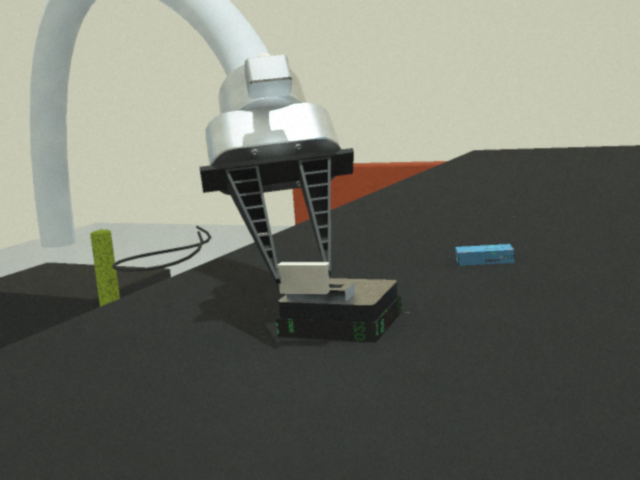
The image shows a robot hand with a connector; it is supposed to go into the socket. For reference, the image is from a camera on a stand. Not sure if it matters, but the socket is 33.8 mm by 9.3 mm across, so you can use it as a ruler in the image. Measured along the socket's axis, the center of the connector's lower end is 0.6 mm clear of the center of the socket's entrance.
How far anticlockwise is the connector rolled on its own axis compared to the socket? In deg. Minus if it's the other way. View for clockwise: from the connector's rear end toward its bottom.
8.0
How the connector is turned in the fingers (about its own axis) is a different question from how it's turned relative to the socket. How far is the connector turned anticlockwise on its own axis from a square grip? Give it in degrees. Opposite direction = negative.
-22.1
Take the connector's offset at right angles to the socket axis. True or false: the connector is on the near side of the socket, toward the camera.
True
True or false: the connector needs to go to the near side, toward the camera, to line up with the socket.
False
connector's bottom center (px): [304, 292]
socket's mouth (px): [320, 285]
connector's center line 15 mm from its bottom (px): [303, 271]
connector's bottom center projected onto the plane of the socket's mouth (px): [304, 293]
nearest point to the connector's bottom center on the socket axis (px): [320, 284]
